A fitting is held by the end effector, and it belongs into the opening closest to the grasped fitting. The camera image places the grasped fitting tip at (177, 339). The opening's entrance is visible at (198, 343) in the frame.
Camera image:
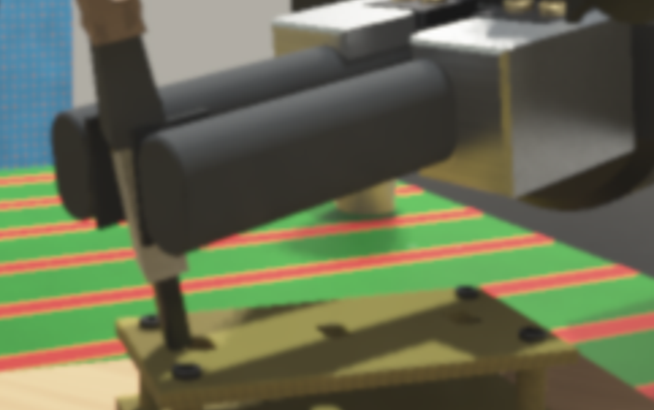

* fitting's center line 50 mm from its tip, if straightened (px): (176, 41)
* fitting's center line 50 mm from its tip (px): (120, 63)
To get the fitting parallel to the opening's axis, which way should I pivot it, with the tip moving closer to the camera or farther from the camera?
closer
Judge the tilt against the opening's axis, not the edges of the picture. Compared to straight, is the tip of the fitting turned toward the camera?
No
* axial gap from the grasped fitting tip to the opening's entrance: 1 mm
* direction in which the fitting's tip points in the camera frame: [0.16, 0.93, 0.34]
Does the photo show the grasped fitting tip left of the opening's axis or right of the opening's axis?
left
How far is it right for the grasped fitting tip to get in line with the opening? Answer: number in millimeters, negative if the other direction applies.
4
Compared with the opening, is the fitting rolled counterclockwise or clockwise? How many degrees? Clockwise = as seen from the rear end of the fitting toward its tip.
Can't tell exactly from this view: probably between 5° clockwise and 28° counterclockwise. I'd look again from closer, or from another side.
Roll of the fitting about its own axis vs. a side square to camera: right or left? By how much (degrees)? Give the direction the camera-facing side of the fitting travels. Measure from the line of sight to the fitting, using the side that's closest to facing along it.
Can't tell exactly from this view: somewhere between 9° left and 24° right. I'd look again from closer, or from another side.
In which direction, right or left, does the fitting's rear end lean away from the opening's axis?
left
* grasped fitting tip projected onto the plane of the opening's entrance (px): (177, 345)
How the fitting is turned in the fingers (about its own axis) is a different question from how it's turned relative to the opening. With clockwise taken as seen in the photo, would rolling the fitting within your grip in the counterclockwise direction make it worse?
No
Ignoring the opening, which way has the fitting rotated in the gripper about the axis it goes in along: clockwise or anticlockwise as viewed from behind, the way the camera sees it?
clockwise
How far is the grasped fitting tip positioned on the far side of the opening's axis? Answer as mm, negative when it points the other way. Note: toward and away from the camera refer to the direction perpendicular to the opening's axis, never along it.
-1
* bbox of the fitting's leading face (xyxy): [161, 328, 193, 352]
